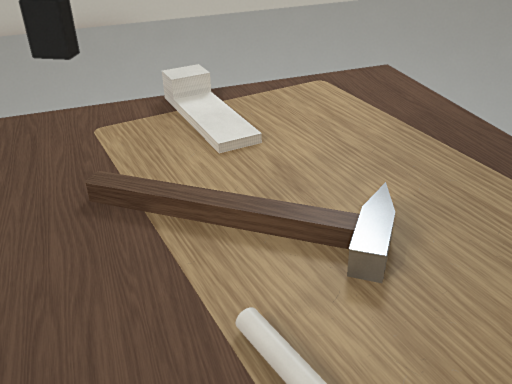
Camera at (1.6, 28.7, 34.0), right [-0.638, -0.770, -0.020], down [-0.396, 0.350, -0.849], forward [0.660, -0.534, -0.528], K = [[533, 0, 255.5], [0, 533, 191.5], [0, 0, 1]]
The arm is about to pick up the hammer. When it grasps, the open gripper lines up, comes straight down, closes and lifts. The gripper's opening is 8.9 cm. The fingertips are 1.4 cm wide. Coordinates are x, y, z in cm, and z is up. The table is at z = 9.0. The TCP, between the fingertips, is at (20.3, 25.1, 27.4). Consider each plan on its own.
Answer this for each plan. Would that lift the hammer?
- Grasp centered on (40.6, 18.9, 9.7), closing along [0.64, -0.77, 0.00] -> No
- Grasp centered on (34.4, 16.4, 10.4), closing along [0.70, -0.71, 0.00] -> No
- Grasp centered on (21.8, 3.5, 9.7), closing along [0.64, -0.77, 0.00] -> Yes
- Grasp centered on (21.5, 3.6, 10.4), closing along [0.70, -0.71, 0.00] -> Yes
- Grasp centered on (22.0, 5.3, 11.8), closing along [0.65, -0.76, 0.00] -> No
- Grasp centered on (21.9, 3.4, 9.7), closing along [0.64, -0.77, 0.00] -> Yes
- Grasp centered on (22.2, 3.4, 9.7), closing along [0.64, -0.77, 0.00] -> Yes
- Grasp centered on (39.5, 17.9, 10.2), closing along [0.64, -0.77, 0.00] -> No
